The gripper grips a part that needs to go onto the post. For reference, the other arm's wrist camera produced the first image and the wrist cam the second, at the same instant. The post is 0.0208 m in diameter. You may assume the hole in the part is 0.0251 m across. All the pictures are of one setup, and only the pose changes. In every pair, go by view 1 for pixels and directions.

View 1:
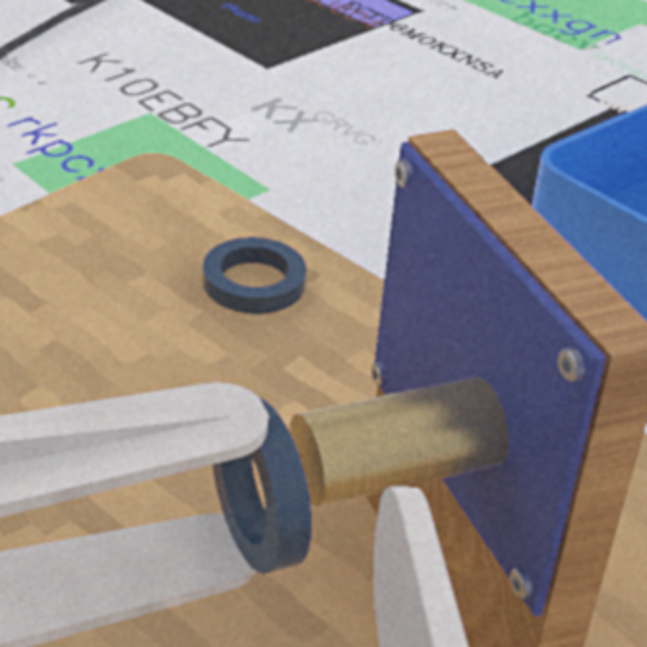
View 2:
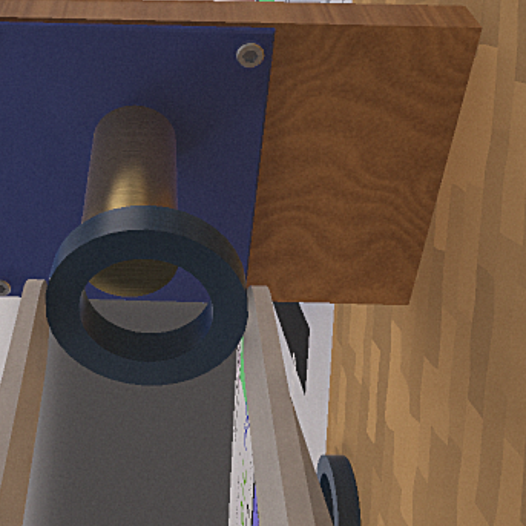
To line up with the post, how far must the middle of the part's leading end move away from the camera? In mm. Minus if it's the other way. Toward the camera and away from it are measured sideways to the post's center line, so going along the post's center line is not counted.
-2.9

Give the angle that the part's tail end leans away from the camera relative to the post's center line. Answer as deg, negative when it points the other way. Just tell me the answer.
-4

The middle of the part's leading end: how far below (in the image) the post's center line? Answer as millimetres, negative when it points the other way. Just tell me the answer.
2.9
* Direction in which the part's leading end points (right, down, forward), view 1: [0.95, -0.17, 0.27]

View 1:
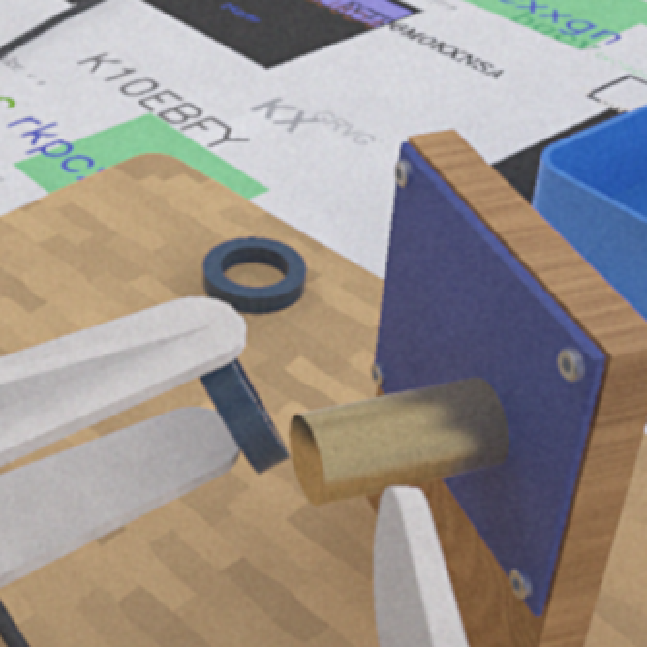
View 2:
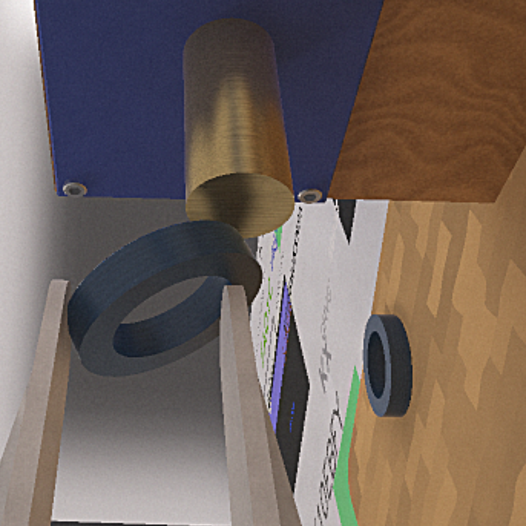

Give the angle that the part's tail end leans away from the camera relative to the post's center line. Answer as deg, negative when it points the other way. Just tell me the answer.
19

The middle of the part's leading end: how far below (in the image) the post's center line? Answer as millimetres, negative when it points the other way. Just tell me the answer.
-19.4
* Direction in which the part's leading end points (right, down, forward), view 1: [0.87, -0.50, -0.07]

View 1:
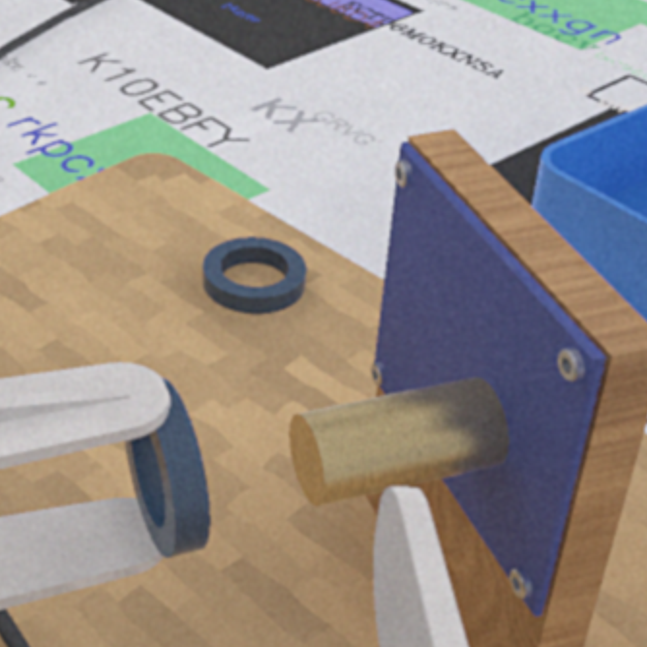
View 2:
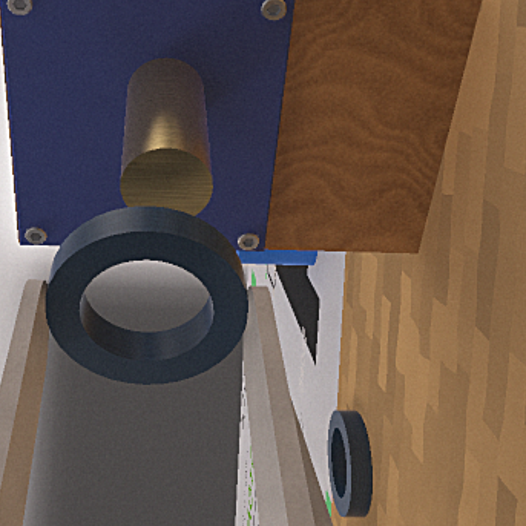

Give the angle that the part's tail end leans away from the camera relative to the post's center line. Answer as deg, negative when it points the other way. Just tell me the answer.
-1

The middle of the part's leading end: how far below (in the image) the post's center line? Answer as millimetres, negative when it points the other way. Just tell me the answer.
-5.0
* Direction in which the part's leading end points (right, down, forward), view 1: [0.96, -0.18, 0.23]

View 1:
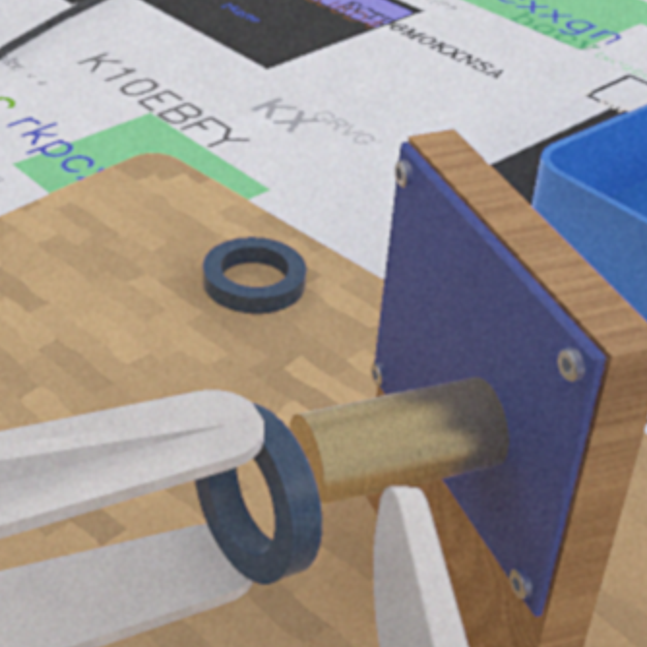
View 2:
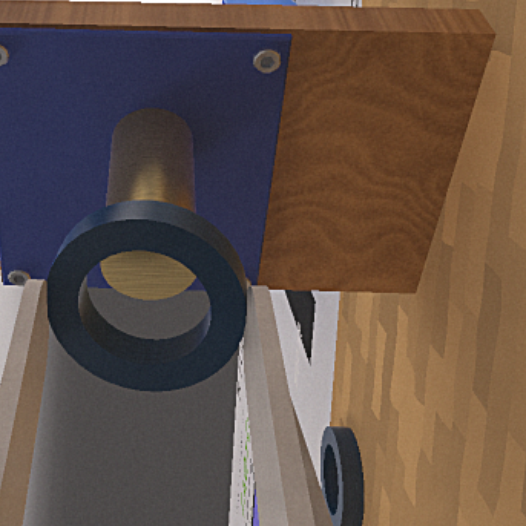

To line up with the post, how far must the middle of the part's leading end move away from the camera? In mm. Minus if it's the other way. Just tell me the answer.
3.8

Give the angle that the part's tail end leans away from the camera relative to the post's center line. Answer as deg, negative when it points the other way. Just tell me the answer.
-14

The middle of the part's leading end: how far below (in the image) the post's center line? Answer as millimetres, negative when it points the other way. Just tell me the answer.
4.2
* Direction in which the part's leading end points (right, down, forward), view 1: [0.87, -0.18, 0.45]

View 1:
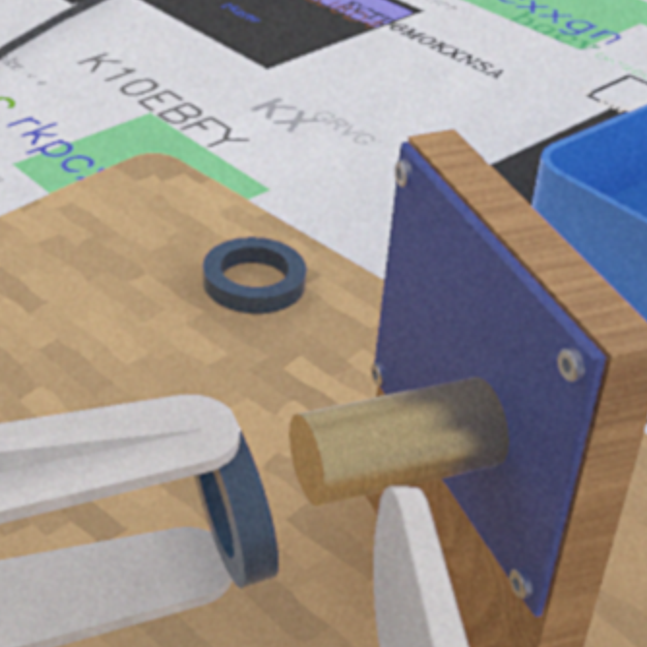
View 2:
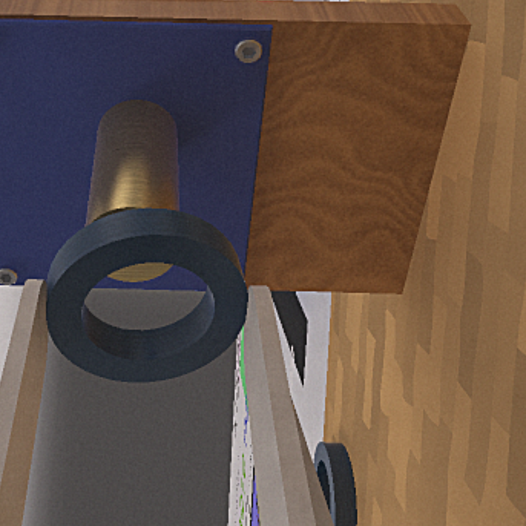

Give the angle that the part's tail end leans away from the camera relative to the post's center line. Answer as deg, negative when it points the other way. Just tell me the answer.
5

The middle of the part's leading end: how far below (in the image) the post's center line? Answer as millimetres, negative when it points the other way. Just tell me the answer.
4.2
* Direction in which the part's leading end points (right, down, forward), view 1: [0.96, -0.26, 0.14]

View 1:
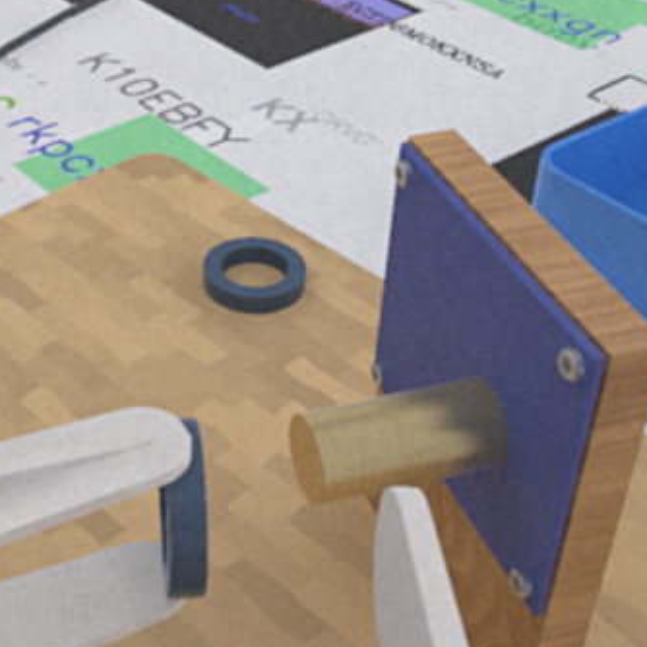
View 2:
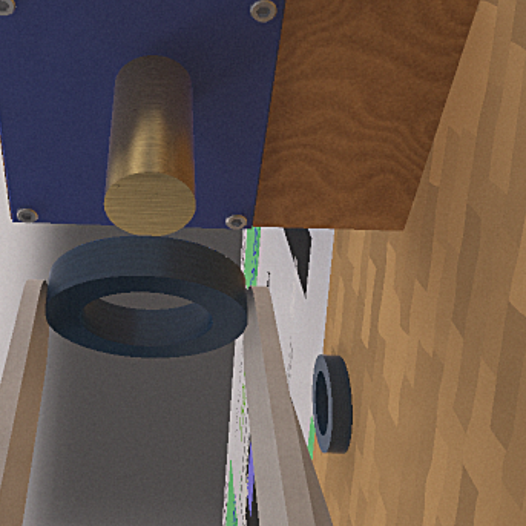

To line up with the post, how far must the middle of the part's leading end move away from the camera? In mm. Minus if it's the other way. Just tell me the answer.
4.5

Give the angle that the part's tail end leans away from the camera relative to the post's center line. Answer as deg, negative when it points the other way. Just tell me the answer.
9

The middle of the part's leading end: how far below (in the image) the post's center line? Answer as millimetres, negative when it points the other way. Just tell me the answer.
4.9
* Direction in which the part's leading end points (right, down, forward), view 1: [1.00, -0.03, 0.02]
